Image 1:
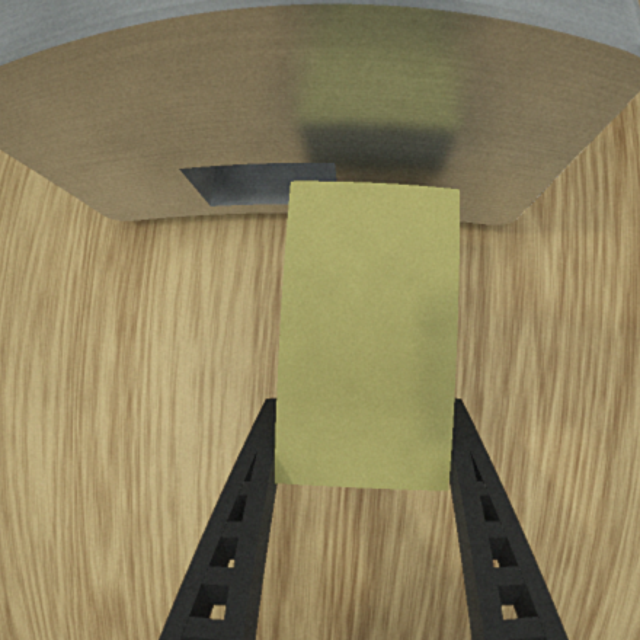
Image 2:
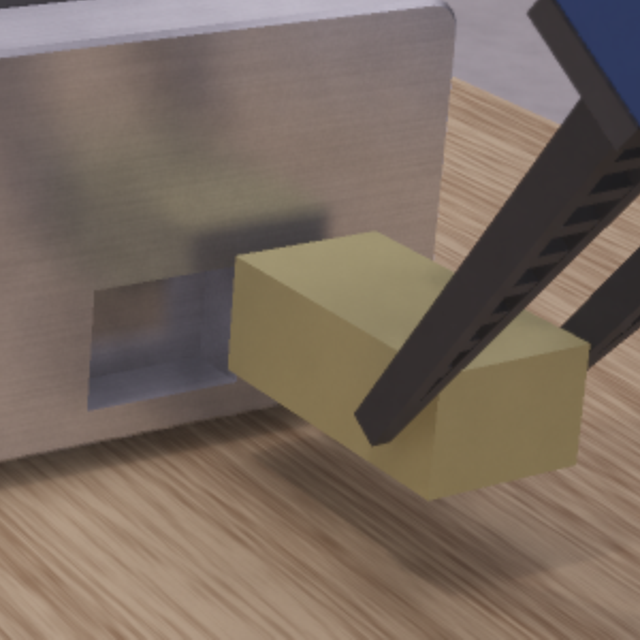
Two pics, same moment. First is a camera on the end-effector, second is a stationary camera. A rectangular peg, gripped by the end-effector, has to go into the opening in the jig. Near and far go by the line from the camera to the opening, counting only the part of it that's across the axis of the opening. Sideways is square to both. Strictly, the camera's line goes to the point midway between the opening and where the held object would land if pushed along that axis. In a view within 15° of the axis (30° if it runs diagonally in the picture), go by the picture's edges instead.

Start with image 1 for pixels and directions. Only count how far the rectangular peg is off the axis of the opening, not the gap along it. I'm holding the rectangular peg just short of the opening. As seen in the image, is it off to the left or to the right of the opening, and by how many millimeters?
To the right, 25.0 mm

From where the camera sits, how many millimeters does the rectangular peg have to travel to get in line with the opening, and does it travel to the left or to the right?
25.0 mm, to the left

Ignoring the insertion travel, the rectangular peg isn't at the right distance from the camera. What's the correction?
Move it farther from the camera.
